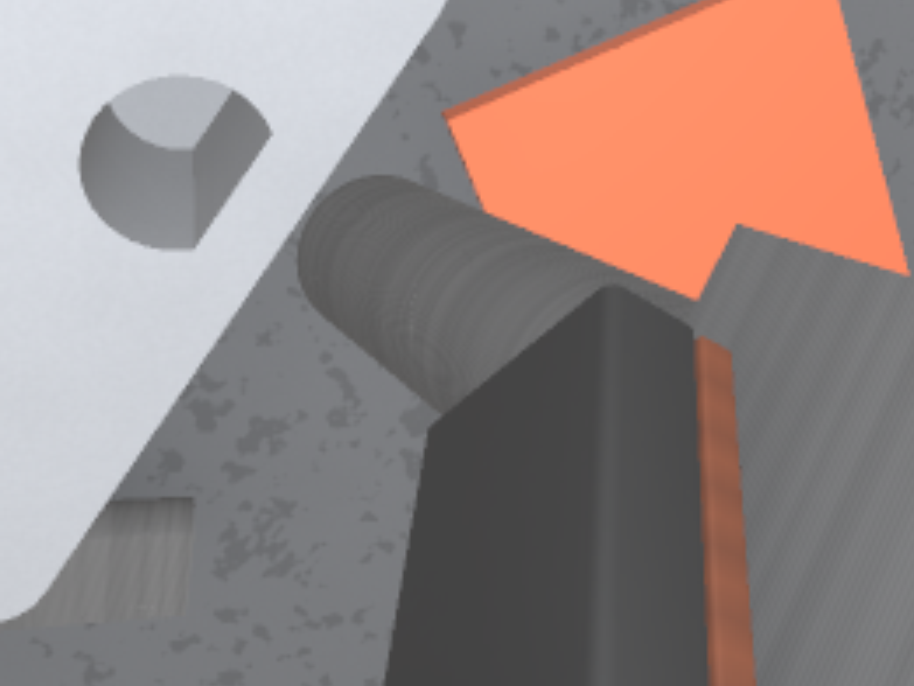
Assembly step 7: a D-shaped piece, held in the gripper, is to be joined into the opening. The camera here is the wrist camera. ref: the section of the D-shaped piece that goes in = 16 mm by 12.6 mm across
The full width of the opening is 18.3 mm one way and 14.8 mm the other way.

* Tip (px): (376, 253)
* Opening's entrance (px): (181, 164)
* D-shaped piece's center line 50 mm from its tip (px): (640, 411)
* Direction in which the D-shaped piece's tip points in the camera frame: [-0.55, -0.11, 0.83]
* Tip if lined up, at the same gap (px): (180, 190)
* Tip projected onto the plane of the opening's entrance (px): (365, 225)
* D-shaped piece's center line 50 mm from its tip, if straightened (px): (493, 545)
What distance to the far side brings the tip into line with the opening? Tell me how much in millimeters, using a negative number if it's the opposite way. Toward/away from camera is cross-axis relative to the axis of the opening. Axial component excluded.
-10.6
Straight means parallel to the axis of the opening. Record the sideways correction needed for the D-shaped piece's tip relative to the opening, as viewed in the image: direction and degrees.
Right, 12°
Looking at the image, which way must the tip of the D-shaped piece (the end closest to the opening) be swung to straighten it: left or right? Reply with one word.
right
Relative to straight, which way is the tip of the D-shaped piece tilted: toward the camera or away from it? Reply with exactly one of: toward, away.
away
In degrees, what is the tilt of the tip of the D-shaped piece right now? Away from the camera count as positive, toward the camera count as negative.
+6°
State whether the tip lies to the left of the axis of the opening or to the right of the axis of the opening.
Right
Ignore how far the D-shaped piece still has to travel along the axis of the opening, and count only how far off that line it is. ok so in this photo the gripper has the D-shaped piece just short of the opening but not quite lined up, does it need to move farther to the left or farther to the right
farther to the left
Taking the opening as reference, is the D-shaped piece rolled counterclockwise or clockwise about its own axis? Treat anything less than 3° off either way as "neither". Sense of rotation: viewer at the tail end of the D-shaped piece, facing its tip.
neither
